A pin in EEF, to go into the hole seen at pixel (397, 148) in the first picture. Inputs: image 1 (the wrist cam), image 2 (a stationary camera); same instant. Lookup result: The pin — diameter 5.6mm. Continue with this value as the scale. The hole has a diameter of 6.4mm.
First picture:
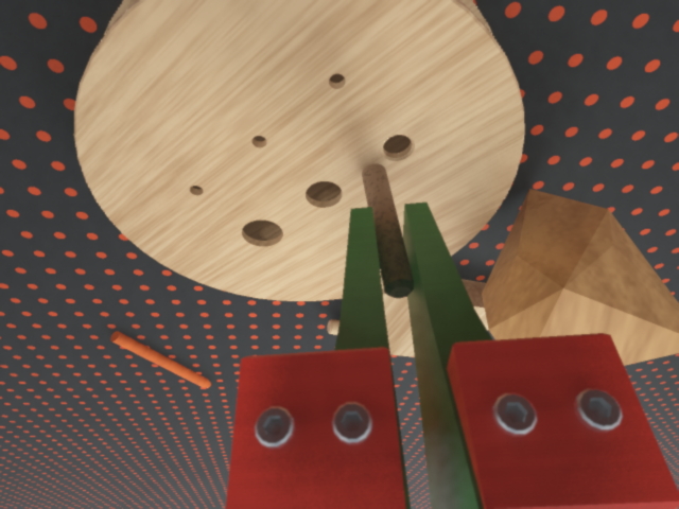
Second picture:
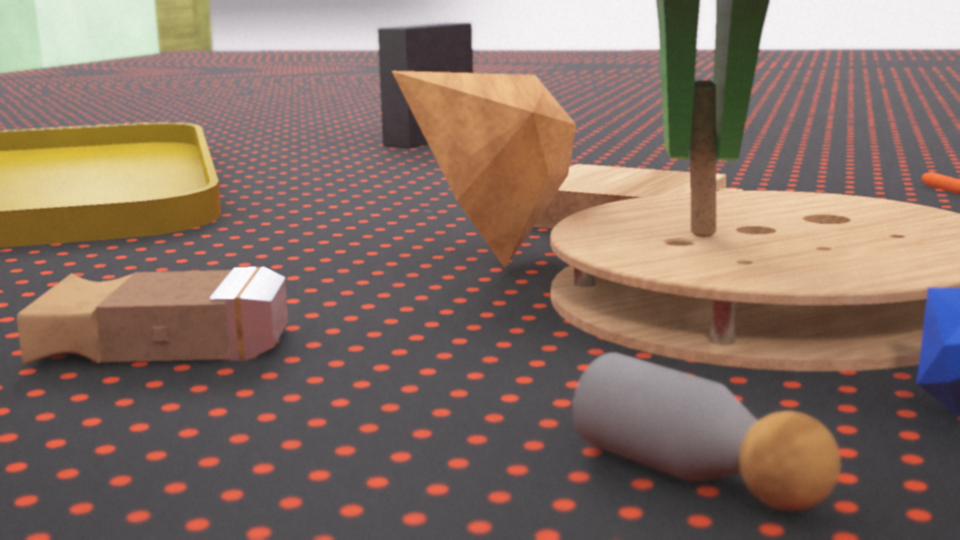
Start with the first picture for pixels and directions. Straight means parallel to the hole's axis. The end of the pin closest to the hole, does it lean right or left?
It leans left.
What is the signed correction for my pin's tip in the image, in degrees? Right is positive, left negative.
2°
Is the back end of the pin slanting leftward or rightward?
It slants rightward.
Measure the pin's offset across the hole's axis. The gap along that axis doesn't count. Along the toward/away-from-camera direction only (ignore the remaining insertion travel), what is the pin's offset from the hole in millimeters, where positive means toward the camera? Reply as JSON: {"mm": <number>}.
{"mm": -4.8}
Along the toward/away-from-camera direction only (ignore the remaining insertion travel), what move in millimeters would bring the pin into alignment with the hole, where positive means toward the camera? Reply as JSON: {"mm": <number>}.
{"mm": 4.8}
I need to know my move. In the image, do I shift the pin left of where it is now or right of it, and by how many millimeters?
Right of it, 6.2 mm
